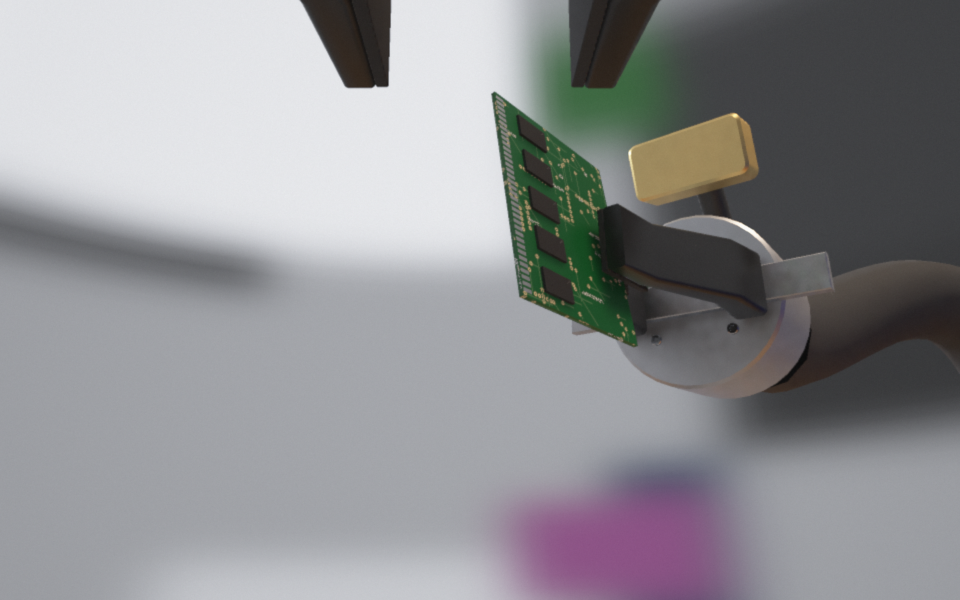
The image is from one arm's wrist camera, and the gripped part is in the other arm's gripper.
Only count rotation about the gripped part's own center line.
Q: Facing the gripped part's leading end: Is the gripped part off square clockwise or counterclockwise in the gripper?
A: counterclockwise
